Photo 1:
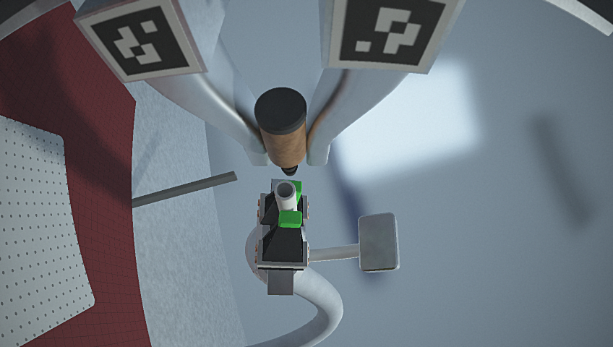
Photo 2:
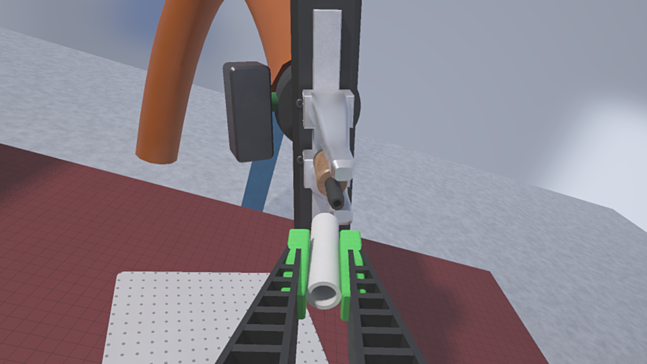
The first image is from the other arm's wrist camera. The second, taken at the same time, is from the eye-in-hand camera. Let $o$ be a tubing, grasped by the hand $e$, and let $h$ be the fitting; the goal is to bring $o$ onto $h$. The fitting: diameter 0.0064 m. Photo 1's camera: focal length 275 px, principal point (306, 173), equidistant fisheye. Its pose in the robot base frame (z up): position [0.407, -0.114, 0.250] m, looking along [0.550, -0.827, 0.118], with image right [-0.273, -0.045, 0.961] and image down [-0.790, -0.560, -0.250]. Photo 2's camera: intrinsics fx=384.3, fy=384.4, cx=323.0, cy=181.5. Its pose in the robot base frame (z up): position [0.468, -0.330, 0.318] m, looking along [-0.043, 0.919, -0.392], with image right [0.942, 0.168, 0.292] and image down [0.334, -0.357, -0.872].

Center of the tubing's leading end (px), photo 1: (284, 190)
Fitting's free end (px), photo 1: (290, 170)
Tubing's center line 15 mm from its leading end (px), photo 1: (286, 201)
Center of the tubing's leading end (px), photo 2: (325, 224)
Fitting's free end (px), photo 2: (337, 204)
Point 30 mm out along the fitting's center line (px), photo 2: (348, 250)
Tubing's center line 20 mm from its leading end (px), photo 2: (324, 258)
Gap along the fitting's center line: 10 mm
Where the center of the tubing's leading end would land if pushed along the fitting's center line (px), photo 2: (322, 210)
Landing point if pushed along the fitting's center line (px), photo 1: (282, 182)
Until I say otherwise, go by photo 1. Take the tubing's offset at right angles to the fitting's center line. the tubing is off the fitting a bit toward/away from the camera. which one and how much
toward, 5 mm
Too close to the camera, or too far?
Too close.
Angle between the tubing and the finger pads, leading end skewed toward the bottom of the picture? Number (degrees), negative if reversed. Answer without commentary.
0
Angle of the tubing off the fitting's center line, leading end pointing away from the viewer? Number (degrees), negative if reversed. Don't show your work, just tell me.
+5
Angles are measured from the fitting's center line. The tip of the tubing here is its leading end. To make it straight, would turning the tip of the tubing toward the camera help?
Yes
